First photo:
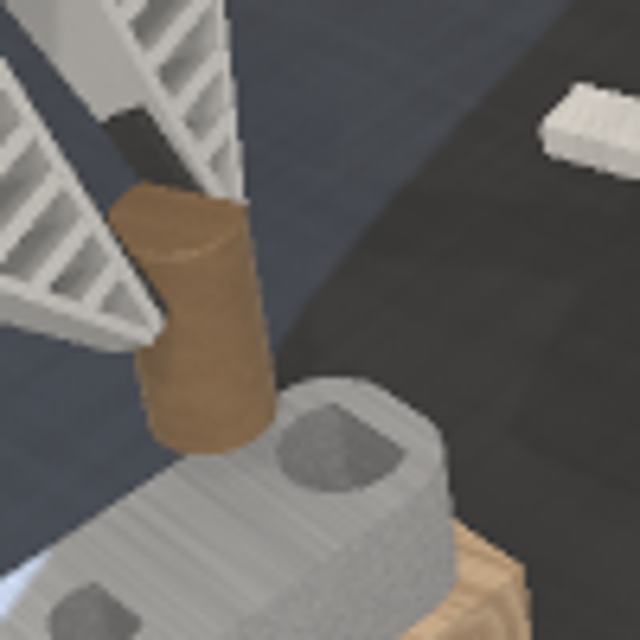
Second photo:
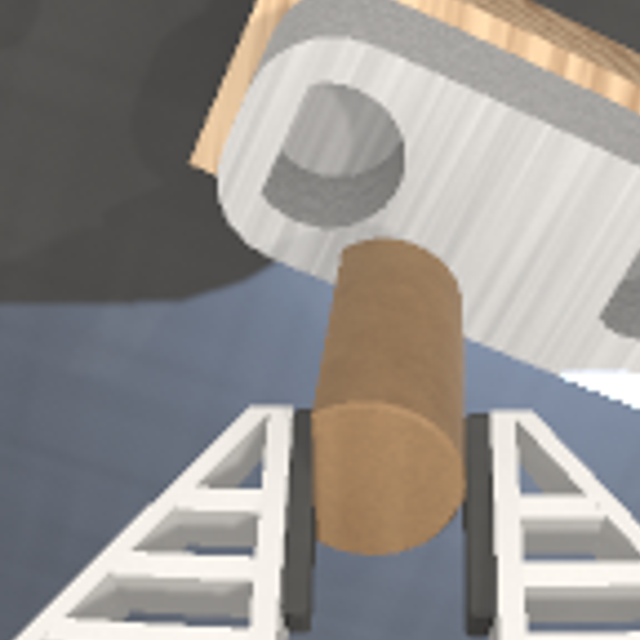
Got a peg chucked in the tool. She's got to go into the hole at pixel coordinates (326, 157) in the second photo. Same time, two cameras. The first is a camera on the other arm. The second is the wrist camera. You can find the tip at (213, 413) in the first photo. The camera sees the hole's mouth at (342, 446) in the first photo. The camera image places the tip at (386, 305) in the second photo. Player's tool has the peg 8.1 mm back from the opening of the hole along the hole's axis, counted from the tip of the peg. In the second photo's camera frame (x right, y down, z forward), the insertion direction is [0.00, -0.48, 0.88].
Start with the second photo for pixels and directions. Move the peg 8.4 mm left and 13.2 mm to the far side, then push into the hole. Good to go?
Not yet. That move goes the wrong way. Twist the peg 24 degrees clockwise, as seen from its back end. Shift the peg 8.4 mm left and 13.2 mm to the near side. Then guide it straight in.
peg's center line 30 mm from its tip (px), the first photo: (177, 227)
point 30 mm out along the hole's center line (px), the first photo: (311, 268)
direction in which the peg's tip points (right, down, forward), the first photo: [0.07, 0.71, 0.70]
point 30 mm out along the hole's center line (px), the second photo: (301, 287)
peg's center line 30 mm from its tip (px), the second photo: (369, 470)
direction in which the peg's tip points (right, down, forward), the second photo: [0.02, -0.47, 0.88]
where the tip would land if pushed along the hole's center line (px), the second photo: (388, 271)
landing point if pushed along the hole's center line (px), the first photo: (223, 459)
